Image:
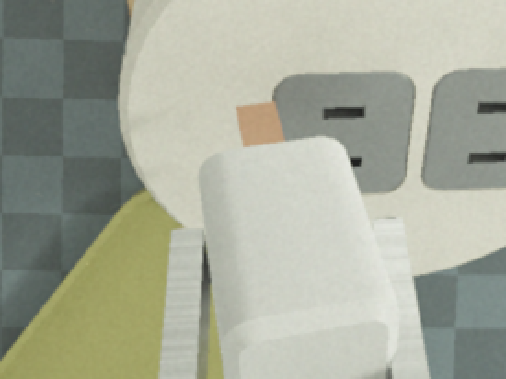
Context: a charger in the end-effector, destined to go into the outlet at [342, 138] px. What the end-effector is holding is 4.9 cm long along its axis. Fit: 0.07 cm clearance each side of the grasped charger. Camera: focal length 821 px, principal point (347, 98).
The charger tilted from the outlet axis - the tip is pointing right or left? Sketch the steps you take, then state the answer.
Tip at (256, 135)
30 mm back along its center line: (288, 274)
If it were straight, that would be at (257, 281)
The difference has a component of 30.8 px right
At about 7.16 px/mm, that's 30.8 / 7.16 = 4.3 mm
Its rear end leans asin(4.3 / 30) = 8° that way, so its tip points left
=> left
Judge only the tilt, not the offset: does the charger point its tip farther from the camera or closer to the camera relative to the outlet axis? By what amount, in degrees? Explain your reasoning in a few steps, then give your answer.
If it were straight, the charger would be seen about 43° from end-on
It's seen about 42° from end-on
Its rear end leans 43 - 42 = 1° closer to the camera, so its tip points farther from the camera
=> farther, 1 deg
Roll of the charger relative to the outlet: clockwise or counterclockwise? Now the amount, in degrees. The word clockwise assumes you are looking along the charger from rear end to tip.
counterclockwise, 1 deg
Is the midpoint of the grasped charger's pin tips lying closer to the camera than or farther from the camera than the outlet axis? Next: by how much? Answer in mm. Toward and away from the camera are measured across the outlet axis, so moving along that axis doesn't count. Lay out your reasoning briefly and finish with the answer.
Tip at (256, 135), outlet at (342, 138)
Gap along the axis ≈ 7.4 mm
Pushed straight in, it lands at (256, 106)
Its miss has a component of 38.4 px closer to the camera
Scale that way ≈ 4.12 px/mm
Offset = 38.4 / 4.12 = 9.3 mm
=> closer, 9.3 mm
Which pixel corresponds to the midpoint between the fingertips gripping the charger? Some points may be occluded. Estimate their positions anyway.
(289, 243)
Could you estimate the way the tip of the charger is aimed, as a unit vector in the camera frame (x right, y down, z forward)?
[-0.23, -0.62, 0.75]
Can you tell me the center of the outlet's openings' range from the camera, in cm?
15.0 cm
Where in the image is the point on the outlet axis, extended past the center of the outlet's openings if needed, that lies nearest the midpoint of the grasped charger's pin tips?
(346, 167)
